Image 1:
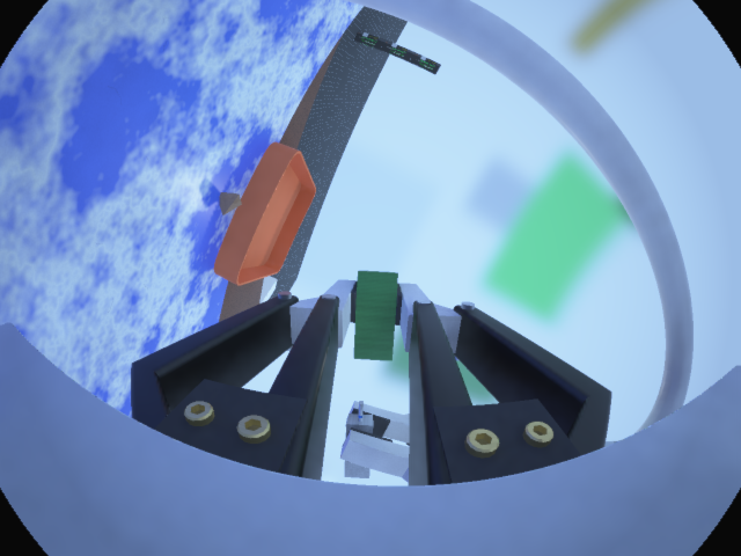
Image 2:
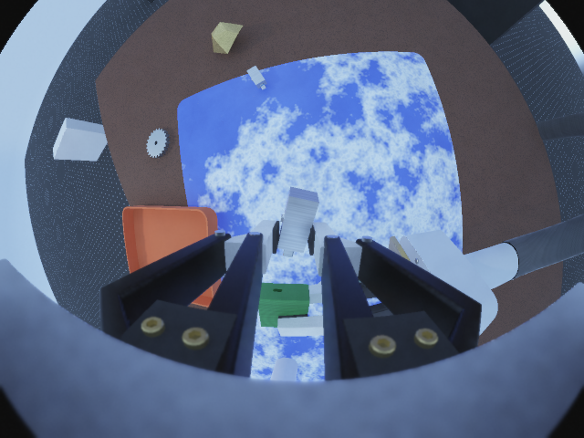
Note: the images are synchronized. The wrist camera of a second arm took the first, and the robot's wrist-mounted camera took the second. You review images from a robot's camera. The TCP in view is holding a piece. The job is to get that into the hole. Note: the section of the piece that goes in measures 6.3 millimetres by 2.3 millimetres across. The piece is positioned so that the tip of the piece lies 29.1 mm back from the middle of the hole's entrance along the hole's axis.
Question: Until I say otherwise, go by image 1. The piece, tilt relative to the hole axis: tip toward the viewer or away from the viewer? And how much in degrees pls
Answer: Away, 10.6°

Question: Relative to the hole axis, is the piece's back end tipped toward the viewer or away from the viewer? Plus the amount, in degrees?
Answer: Toward, 10.6°

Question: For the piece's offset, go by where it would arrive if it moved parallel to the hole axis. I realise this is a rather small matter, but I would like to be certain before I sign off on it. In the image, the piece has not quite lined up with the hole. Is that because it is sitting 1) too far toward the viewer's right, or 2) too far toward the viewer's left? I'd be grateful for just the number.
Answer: 2

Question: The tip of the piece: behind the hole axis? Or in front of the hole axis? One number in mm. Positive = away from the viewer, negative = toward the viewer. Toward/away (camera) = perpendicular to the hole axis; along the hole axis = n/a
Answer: -6.3

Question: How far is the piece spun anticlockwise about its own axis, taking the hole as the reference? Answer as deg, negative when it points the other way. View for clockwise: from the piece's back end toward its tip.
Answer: -1.2
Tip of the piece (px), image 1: [361, 402]
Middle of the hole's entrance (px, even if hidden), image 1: [371, 345]
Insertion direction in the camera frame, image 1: [0.05, -1.00, -0.03]
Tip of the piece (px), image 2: [287, 255]
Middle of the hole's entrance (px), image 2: [277, 290]
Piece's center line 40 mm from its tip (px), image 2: [303, 197]
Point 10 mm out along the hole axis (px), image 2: [277, 280]
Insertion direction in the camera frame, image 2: [-0.03, 0.87, 0.50]
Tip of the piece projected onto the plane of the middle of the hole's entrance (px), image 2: [286, 286]
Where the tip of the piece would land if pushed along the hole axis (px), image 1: [364, 348]

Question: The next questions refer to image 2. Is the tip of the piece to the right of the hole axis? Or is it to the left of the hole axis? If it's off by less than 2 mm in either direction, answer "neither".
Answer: Right

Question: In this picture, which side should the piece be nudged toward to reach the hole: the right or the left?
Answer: It should be nudged toward the left.

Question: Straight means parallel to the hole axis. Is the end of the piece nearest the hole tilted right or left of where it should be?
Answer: left
